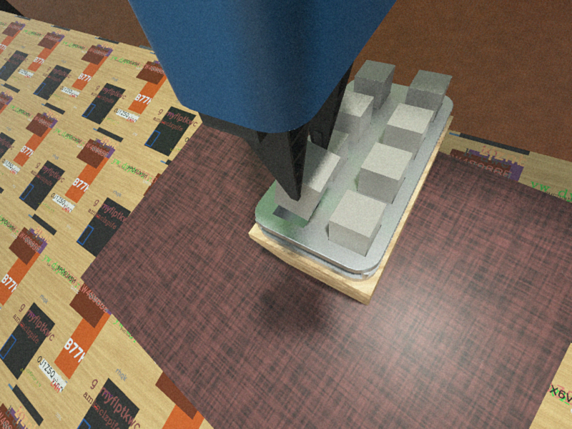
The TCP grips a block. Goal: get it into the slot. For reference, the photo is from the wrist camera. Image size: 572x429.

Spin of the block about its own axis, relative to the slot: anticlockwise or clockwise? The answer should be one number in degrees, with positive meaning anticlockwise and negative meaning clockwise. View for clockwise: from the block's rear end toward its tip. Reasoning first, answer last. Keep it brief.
Across its tip, its midline runs from (283, 187) to (316, 205)
Matched to the slot, that would run from (283, 187) to (316, 206)
So it's rolled about 2° anticlockwise
Final answer: 2

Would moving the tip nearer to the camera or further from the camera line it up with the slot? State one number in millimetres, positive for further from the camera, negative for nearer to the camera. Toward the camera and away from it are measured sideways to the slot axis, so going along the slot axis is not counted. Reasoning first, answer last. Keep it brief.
Tip at (300, 196), slot at (296, 207)
Gap along the axis ≈ 17.6 mm
Pushed straight in, it lands at (302, 210)
Its miss has a component of 4.5 px nearer to the camera
Scale that way ≈ 1.15 px/mm
Offset = 4.5 / 1.15 = 3.9 mm
Final answer: 3.9

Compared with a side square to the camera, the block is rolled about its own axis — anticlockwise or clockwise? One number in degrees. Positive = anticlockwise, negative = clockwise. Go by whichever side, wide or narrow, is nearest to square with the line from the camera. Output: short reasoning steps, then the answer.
Across its tip, its midline runs from (283, 187) to (316, 205)
Square to the camera, that would run from (281, 191) to (318, 202)
So it's rolled about 13° clockwise
Final answer: -13

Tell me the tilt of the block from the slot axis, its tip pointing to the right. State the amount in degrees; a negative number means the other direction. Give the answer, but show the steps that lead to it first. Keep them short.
Tip at (300, 196)
30 mm back along its center line: (306, 173)
If it were straight, that would be at (295, 166)
The difference has a component of 10.0 px to the right
At about 1.74 px/mm, that's 10.0 / 1.74 = 5.7 mm
Its rear end leans asin(5.7 / 30) = 11° that way, so its tip points to the left
Final answer: -11

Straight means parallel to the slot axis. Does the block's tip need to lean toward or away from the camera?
It needs to lean toward the camera.

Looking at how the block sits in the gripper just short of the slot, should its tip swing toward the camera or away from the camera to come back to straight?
Its tip should swing 12° toward the camera.

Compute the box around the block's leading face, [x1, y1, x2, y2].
[274, 173, 325, 221]

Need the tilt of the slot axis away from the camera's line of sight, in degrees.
34°

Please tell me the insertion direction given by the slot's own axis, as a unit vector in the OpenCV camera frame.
[0.13, 0.53, 0.84]

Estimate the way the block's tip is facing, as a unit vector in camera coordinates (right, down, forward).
[-0.08, 0.38, 0.92]

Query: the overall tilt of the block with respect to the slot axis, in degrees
16°

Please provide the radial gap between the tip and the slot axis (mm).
5.2 mm
